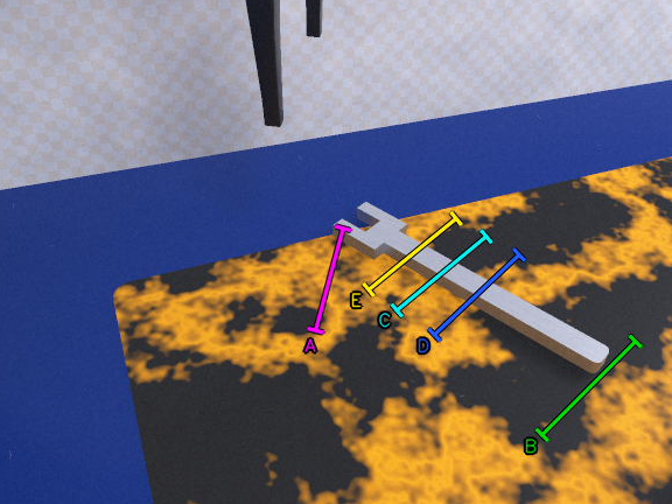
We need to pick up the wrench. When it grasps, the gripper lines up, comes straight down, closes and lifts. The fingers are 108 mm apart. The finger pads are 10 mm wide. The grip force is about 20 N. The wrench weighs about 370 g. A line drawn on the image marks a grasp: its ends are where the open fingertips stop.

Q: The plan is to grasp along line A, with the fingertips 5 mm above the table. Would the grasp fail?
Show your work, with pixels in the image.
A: Open fingertips: (315, 330) and (343, 228)
Way in: a finger hits the wrench at (348, 223).
Answer: Yes
